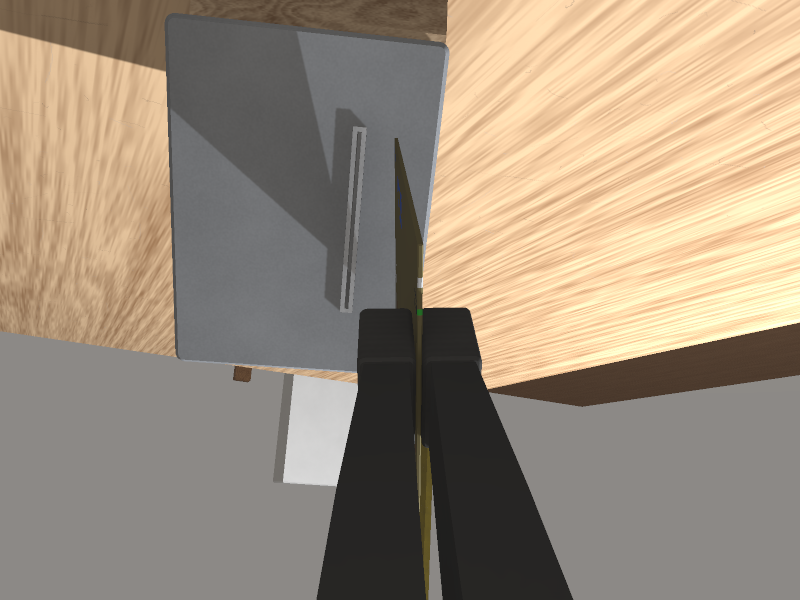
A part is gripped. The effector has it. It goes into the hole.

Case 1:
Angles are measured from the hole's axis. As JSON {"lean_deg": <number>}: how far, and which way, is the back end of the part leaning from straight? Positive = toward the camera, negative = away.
{"lean_deg": -3}
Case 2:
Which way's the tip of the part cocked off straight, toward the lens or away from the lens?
Toward
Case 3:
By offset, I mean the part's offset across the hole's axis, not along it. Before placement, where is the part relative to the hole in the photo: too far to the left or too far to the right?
It's too far to the right.
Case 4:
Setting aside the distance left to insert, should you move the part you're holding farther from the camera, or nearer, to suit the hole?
Nearer
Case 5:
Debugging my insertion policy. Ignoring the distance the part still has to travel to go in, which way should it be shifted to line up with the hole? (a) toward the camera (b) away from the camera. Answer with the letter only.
a
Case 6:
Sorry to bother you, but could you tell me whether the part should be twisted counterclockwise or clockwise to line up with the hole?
Clockwise
